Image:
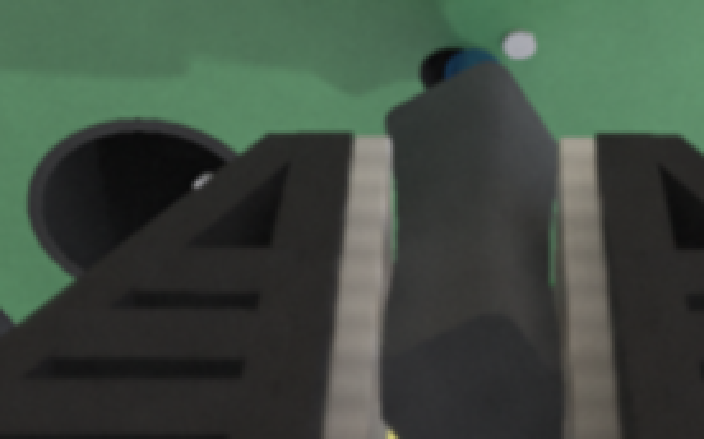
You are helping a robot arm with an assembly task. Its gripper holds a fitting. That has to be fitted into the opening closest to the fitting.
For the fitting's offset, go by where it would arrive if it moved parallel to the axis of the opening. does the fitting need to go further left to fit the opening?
yes

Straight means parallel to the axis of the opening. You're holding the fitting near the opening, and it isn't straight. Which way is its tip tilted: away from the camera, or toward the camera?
away

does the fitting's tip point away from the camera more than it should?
yes
